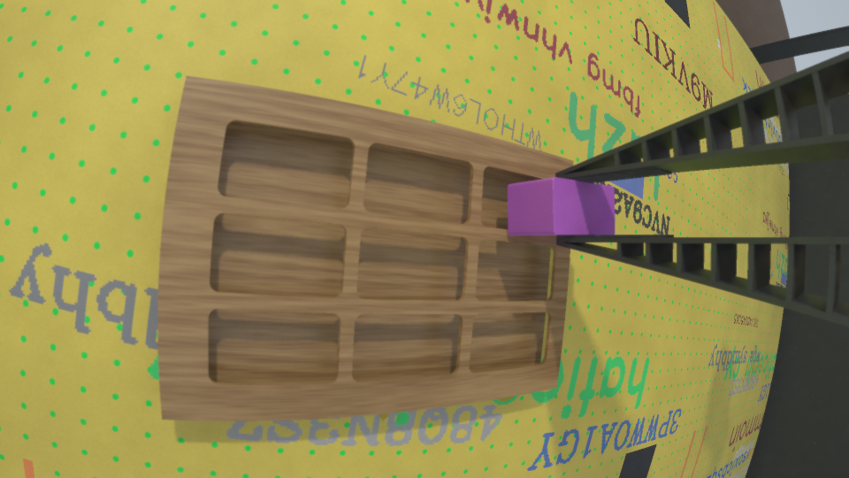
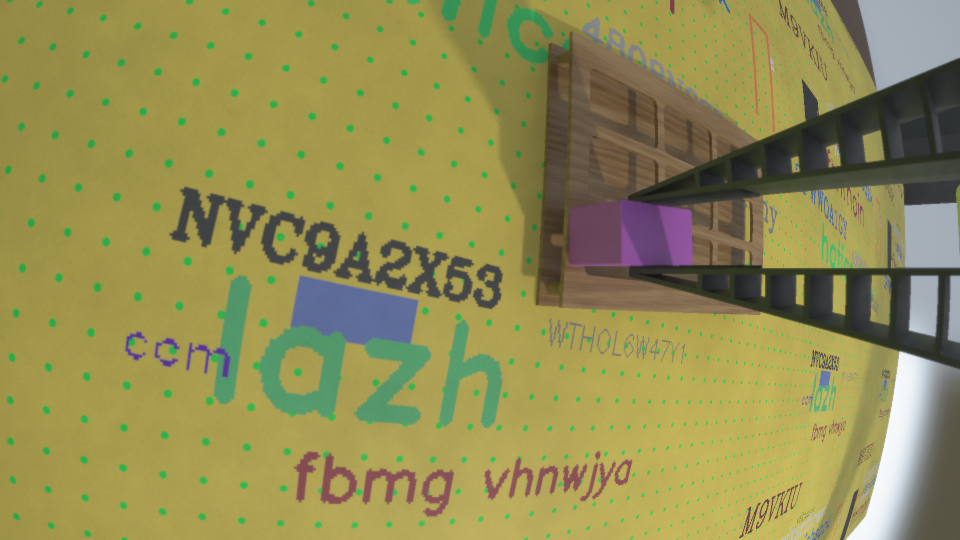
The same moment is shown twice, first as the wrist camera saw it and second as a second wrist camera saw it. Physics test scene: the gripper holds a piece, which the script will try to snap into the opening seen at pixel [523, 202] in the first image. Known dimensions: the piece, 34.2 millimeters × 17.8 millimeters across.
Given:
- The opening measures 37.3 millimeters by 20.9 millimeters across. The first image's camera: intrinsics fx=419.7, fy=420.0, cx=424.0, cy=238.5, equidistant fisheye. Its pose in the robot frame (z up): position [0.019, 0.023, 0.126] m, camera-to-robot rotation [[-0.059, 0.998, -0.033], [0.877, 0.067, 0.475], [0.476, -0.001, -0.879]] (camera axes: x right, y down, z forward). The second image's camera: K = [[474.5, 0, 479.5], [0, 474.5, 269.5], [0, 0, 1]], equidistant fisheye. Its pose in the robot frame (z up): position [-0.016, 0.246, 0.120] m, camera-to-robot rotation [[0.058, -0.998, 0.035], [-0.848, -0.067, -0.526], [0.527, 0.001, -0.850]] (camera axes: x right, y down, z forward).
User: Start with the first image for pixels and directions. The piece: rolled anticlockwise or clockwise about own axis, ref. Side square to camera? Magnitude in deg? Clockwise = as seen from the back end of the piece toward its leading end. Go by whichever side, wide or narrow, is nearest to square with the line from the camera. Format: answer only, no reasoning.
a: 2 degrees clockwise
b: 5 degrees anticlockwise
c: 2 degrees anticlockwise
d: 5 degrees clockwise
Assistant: d
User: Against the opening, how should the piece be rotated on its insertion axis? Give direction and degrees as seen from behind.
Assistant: Clockwise 5°
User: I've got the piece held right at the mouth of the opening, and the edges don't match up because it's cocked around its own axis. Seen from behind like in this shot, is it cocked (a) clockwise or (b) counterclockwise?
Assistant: b
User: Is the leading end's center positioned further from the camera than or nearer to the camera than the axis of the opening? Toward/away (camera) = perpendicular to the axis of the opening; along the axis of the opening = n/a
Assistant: further
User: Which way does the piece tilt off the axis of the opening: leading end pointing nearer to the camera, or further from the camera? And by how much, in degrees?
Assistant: nearer, 2 degrees
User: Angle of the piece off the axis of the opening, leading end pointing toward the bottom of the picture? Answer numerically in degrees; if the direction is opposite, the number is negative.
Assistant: 0
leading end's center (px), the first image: (541, 211)
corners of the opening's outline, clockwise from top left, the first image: (483, 164), (559, 182), (557, 236), (480, 226)
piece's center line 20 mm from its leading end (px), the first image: (583, 208)
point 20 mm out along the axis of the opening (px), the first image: (563, 198)
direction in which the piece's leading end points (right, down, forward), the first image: [-0.50, 0.00, 0.87]
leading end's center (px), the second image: (608, 238)
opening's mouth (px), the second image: (624, 248)
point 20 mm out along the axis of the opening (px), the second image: (671, 246)
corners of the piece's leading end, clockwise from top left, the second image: (569, 207), (641, 215), (642, 266), (569, 265)
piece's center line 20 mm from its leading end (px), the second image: (656, 235)
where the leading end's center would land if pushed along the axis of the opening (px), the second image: (607, 238)
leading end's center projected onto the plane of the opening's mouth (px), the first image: (540, 211)
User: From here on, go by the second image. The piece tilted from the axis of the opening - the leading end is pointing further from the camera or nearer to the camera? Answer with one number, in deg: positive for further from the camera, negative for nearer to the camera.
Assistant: 2
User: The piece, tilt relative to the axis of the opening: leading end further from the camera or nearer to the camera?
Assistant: further
